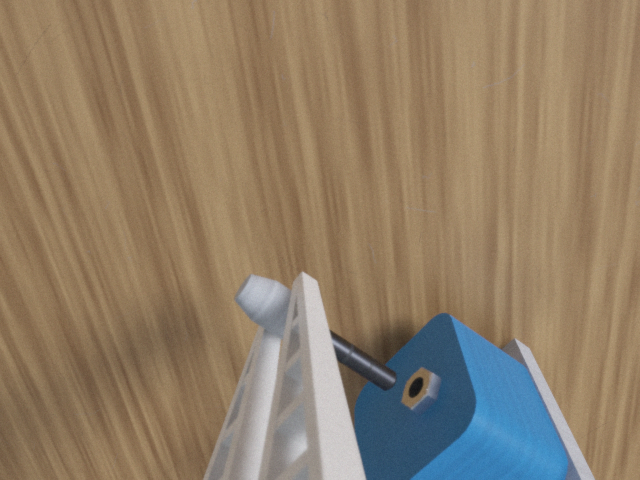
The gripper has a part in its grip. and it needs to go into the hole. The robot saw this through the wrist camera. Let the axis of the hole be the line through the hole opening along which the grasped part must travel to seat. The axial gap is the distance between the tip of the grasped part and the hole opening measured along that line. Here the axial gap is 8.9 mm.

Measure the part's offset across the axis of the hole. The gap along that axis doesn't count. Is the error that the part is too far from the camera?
No

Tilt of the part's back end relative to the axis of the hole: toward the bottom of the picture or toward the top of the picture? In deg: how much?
0°

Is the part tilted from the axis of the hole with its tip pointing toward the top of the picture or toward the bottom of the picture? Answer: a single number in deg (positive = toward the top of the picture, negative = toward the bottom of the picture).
0

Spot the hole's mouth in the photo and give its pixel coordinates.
[416, 387]

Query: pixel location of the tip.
[391, 382]

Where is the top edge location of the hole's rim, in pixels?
[421, 377]

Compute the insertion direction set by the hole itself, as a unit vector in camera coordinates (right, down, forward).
[0.80, 0.55, 0.23]

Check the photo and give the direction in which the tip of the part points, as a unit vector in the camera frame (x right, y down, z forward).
[0.80, 0.55, 0.22]

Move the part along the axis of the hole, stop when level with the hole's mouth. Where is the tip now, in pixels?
[415, 397]

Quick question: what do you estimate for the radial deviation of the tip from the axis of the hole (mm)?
3.4
